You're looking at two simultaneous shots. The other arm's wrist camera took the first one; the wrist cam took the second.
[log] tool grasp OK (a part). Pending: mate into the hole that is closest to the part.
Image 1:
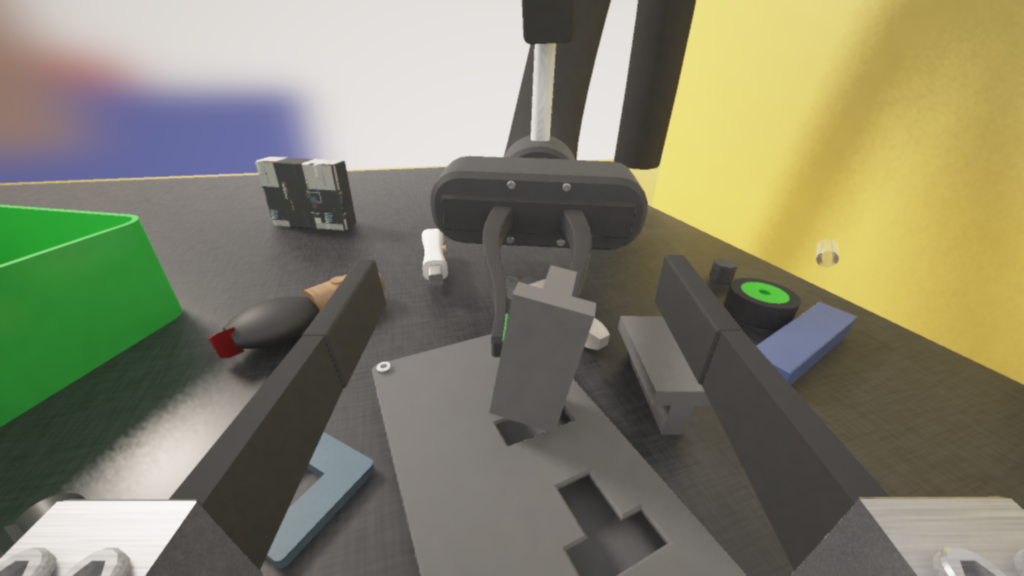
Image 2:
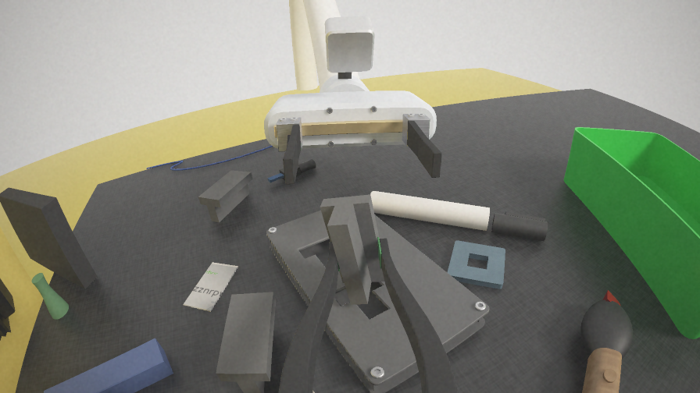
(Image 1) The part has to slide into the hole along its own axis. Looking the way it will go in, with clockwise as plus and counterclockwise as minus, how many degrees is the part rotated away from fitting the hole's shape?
+40°
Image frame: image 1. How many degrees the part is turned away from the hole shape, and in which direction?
40° clockwise
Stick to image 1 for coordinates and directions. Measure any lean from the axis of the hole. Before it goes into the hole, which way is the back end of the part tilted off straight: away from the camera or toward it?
The back end is tilted 2° toward the camera.
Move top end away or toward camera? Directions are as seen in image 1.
away
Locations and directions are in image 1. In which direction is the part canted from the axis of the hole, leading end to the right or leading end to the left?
left
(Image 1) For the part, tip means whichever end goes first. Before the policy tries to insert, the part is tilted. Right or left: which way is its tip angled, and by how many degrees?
Left, 8 degrees
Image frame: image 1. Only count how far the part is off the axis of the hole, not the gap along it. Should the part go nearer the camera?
No
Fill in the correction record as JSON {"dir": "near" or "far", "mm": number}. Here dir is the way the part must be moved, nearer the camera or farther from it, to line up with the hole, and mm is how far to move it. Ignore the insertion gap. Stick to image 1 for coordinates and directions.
{"dir": "far", "mm": 2}
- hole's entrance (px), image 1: [524, 405]
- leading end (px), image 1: [528, 398]
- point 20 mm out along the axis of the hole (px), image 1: [526, 370]
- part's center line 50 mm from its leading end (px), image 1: [554, 300]
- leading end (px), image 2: [362, 288]
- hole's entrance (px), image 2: [365, 297]
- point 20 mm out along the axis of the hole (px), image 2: [363, 274]
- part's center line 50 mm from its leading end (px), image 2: [344, 220]
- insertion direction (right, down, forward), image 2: [0.06, 0.86, 0.51]
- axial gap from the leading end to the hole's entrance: 7 mm
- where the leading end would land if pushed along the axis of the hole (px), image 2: [362, 295]
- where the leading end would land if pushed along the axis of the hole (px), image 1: [527, 409]
